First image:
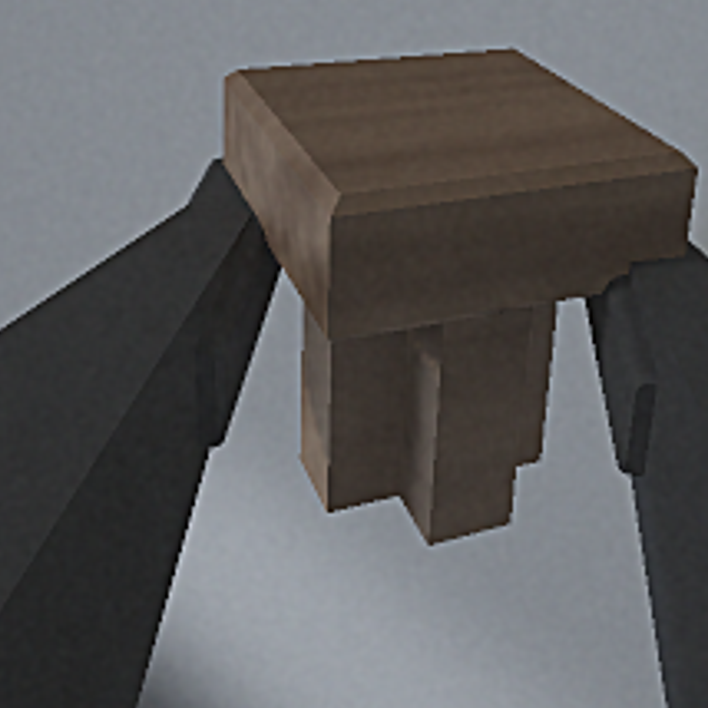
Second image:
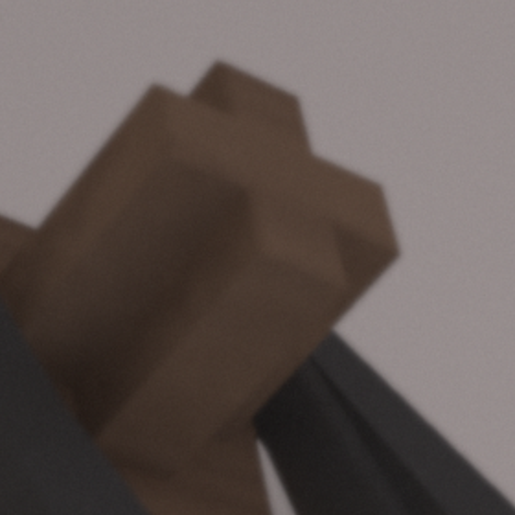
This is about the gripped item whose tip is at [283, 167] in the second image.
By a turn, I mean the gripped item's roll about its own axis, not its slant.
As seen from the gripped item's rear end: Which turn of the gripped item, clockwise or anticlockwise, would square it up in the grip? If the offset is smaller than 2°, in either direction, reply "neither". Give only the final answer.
clockwise

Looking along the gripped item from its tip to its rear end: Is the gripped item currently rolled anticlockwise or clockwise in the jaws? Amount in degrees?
clockwise, 25°

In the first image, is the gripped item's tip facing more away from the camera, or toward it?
away

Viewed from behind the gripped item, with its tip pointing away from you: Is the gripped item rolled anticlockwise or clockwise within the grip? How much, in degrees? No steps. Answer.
anticlockwise, 25°

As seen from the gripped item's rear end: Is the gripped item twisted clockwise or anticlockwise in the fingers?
anticlockwise

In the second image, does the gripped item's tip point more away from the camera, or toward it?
toward
